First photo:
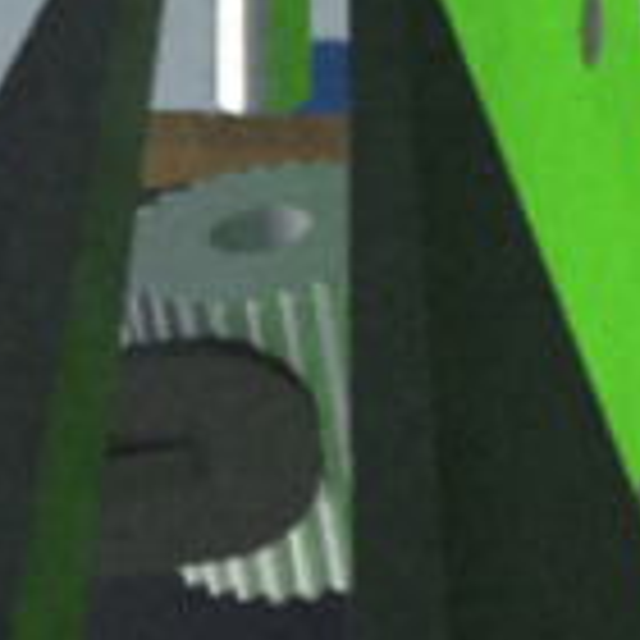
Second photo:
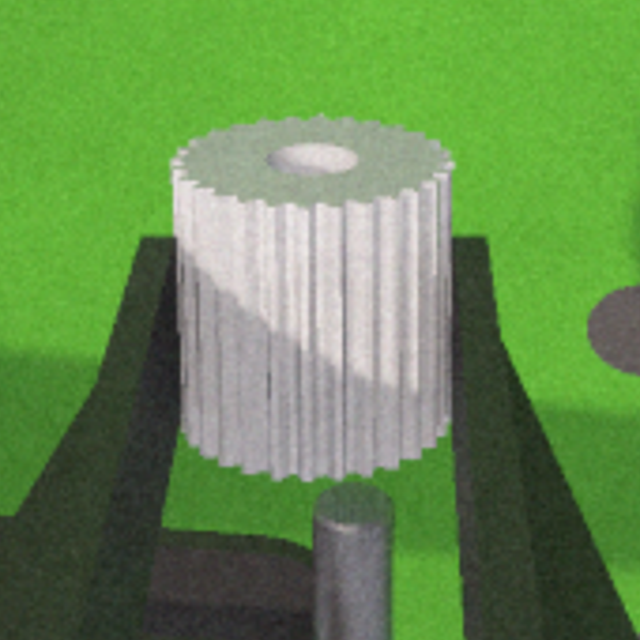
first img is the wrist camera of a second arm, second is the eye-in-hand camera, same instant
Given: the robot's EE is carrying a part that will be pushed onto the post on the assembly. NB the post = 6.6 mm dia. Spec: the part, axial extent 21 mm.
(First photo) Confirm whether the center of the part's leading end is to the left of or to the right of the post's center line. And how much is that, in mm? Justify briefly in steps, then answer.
Leading end at (258, 229), post at (260, 98)
Gap along the axis ≈ 8.1 mm
Pushed straight on, it lands at (257, 116)
Its miss has a component of 3.3 px to the left
Scale that way ≈ 15.34 px/mm
Offset = 3.3 / 15.34 = 0.2 mm
Answer: 0.2 mm left
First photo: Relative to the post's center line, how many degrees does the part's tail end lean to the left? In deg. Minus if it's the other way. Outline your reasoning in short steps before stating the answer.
Leading end at (258, 229)
20 mm back along its center line: (307, 494)
If it were straight, that would be at (261, 496)
The difference has a component of 45.9 px to the right
At about 14.74 px/mm, that's 45.9 / 14.74 = 3.1 mm
Its tail end leans asin(3.1 / 20) = 9° that way, so its leading end points to the left
Answer: -9
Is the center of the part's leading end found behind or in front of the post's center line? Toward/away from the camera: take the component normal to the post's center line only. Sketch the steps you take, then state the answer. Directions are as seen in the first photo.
The first photo: leading end at (258, 229), post at (260, 98)
The second photo: leading end at (315, 419), post at (353, 503)
Let g be the gap along the axis, d the offset away from the first photo's camera, and s the offset to the right in the first photo
s ≈ -0.2 mm
In the first photo it looks 8.6 mm out along the axis: 0.92 g - 0.4 d = 8.6
In the second photo it looks -3.0 mm across the axis (right is positive): 1.0 d + 0.04 s = -3.0
Solving: g = 8.0 mm, d = -3.0 mm
Answer: in front
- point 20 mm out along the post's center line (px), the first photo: (263, 368)
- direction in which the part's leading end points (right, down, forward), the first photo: [-0.16, -0.94, -0.30]
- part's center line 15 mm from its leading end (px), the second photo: (313, 239)
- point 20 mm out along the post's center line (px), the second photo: (354, 288)
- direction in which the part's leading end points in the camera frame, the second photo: [0.00, 0.93, 0.38]
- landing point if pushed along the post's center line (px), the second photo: (315, 503)
